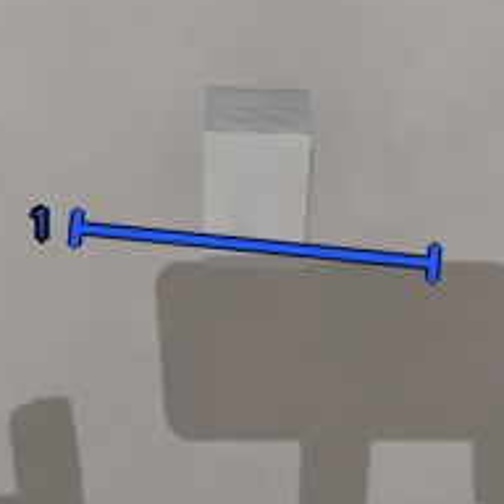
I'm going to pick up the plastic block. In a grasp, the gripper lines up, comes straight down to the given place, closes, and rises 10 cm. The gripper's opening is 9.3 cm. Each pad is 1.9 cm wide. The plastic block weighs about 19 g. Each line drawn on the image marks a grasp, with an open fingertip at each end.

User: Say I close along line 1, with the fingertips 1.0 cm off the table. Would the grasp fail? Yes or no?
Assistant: No
